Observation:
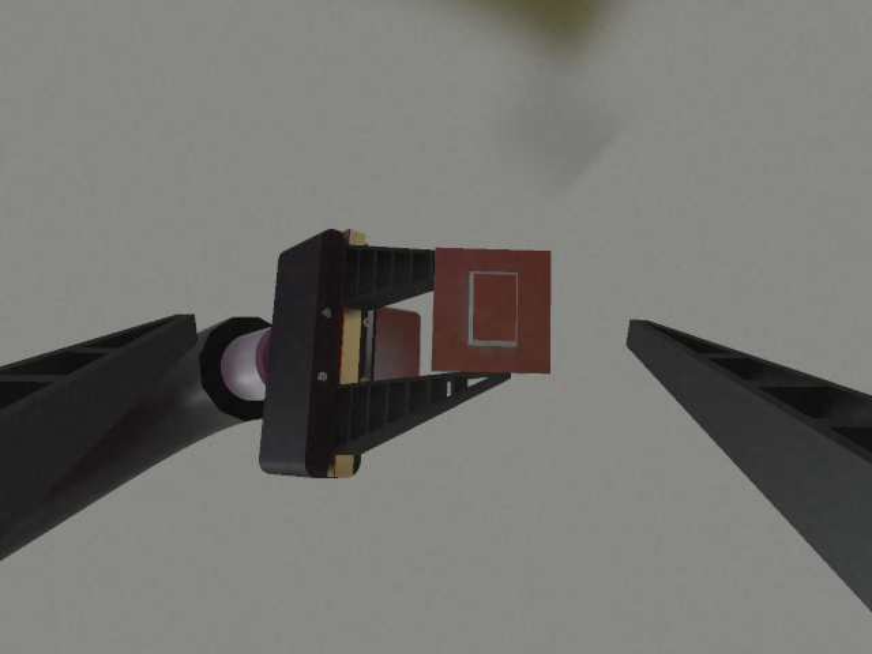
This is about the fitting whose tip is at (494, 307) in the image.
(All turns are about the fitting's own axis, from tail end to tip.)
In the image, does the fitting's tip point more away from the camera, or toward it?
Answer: toward
